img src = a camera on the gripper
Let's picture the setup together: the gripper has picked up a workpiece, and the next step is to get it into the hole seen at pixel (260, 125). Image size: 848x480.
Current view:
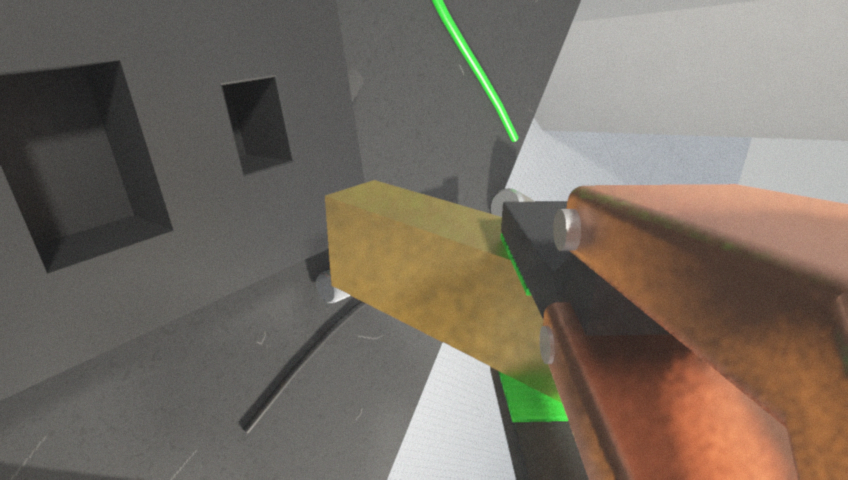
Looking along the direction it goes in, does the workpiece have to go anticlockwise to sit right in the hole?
Yes

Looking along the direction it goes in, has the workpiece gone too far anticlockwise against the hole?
No

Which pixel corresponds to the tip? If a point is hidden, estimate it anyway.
(350, 231)

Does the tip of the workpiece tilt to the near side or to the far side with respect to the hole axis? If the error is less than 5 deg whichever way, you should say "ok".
ok

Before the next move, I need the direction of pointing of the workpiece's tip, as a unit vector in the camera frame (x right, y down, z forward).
[-0.75, -0.27, 0.60]

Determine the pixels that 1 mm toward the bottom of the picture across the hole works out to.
3.3

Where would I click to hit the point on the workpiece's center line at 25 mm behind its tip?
(417, 258)

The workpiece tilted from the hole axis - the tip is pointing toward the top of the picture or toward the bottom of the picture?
Up

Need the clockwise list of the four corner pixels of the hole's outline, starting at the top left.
(222, 84), (275, 76), (293, 160), (244, 175)

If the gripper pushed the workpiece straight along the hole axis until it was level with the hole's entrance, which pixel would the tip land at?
(276, 213)

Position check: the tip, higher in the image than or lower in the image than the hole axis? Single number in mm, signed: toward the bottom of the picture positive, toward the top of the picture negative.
+26.6

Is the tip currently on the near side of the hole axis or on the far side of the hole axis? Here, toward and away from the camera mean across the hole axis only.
Far side

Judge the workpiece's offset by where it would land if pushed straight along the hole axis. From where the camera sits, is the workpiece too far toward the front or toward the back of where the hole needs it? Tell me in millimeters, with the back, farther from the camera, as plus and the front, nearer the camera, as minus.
+9.6 mm
